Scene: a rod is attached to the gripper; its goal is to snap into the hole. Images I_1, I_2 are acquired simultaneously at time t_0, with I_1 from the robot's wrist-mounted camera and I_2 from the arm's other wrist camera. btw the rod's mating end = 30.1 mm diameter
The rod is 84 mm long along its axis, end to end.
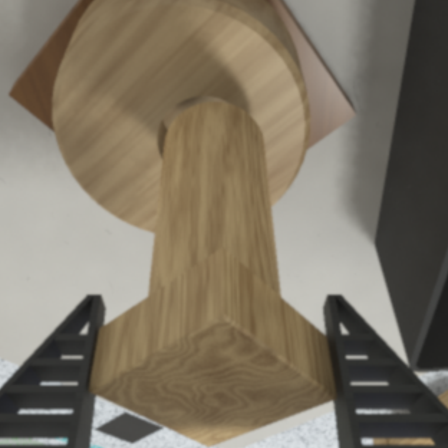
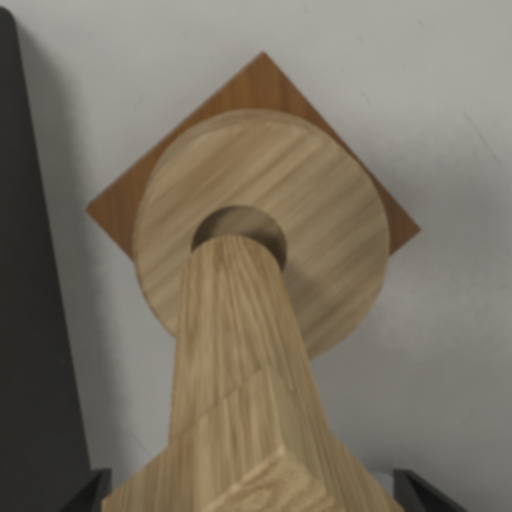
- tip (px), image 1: (214, 151)
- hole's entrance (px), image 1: (204, 143)
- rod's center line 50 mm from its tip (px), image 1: (214, 270)
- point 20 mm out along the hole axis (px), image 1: (203, 181)
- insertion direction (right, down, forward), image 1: [0.00, -0.80, 0.60]
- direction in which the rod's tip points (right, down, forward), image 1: [0.00, -0.80, 0.60]
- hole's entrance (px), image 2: (238, 252)
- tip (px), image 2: (231, 284)
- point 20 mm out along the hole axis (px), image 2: (244, 285)
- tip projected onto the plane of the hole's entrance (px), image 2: (228, 265)
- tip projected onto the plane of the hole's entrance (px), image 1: (214, 130)

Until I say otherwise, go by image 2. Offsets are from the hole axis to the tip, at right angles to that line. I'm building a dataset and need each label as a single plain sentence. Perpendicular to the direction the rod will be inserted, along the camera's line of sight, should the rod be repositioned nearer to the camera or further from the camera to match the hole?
It should be repositioned nearer to the camera.
